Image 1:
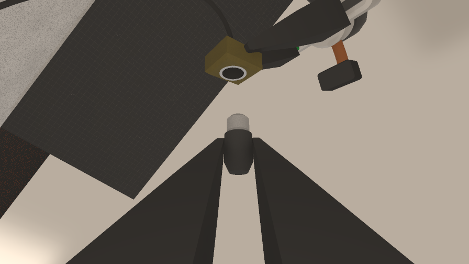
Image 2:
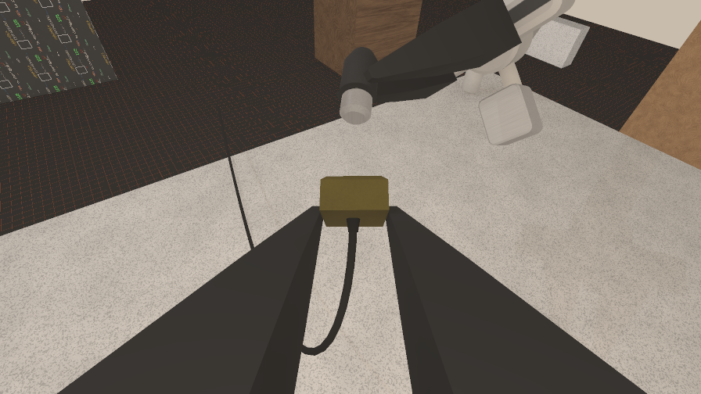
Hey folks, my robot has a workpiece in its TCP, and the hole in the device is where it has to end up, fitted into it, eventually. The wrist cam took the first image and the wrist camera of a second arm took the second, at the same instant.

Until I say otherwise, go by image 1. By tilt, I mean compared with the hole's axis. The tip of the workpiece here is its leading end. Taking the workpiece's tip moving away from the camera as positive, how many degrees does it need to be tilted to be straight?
-8°

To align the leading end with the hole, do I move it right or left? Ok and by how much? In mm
3.5 mm left

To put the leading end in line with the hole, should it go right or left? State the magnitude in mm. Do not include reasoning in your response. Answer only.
3.5 mm left

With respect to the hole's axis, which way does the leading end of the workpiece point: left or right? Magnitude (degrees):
0 degrees

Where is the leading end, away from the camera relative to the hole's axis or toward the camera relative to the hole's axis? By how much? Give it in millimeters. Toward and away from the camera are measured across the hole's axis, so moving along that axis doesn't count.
1.8 mm away

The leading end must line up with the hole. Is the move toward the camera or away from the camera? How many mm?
1.8 mm toward

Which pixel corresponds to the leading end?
(238, 117)

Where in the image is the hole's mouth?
(233, 73)

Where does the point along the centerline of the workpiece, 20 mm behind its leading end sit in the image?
(238, 143)

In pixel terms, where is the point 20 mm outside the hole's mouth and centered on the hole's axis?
(233, 97)

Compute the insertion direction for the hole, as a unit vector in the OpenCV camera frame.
[0.00, -0.96, 0.29]

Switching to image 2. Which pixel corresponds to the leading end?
(354, 118)

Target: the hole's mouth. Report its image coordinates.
(353, 186)

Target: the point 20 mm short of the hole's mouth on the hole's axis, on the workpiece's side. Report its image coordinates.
(353, 148)

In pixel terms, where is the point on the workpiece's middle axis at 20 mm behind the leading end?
(358, 86)

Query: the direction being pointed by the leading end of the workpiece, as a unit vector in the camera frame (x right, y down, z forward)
[-0.11, 0.92, -0.37]

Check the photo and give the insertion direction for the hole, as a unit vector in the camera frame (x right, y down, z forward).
[0.00, 0.96, -0.29]

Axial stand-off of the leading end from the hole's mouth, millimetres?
34.3 mm

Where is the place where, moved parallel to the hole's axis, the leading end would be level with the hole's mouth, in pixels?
(354, 183)

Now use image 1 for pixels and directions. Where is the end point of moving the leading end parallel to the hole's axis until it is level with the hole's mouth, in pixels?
(237, 74)
